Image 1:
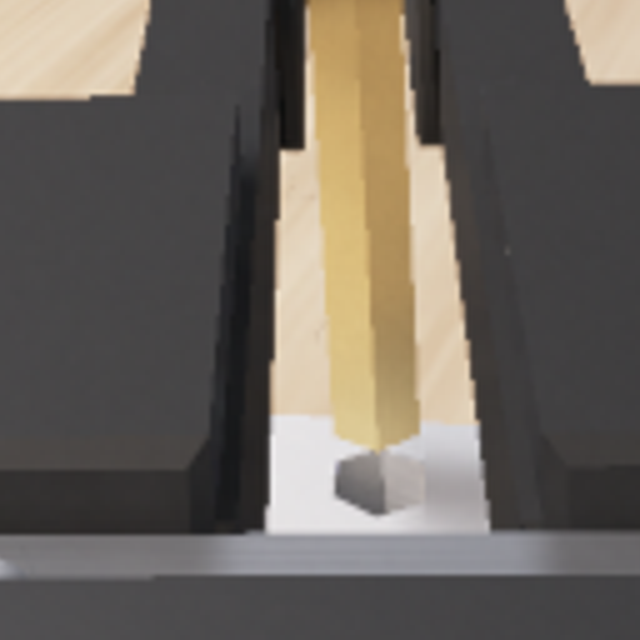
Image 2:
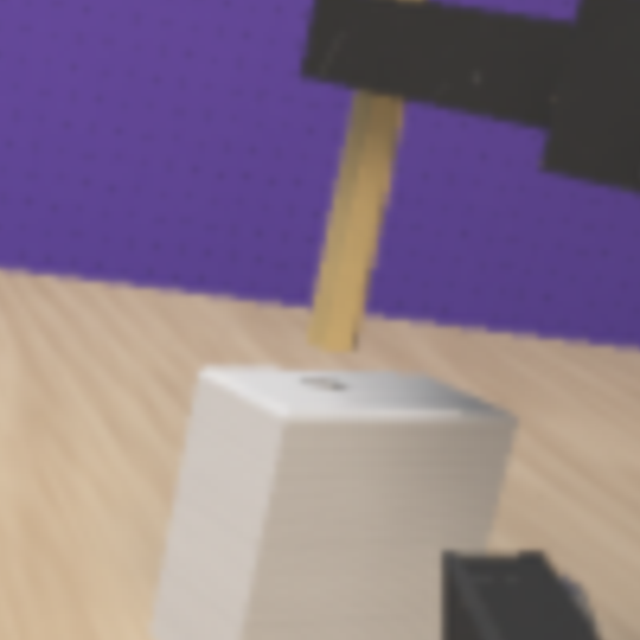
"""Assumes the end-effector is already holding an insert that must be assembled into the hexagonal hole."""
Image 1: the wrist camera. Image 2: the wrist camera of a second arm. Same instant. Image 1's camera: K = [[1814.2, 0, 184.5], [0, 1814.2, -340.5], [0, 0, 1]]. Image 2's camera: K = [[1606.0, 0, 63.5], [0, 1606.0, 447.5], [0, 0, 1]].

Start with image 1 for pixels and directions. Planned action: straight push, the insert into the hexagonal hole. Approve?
No. Twist the insert 6° clockwise, as seen from its upper end. Then slide it straight in.
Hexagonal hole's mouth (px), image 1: (379, 480)
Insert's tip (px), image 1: (375, 419)
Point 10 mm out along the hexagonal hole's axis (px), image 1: (375, 399)
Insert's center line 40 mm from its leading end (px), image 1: (358, 70)
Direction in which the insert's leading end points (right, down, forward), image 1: [0.07, 0.96, 0.25]
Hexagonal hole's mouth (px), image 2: (323, 383)
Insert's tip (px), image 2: (331, 346)
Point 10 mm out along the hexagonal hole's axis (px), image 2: (333, 334)
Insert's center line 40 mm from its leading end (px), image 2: (371, 142)
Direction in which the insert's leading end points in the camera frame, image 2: [-0.15, 0.95, 0.28]
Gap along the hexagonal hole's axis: 8 mm
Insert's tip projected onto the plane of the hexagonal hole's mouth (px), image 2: (323, 383)
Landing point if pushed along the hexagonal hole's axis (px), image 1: (378, 479)
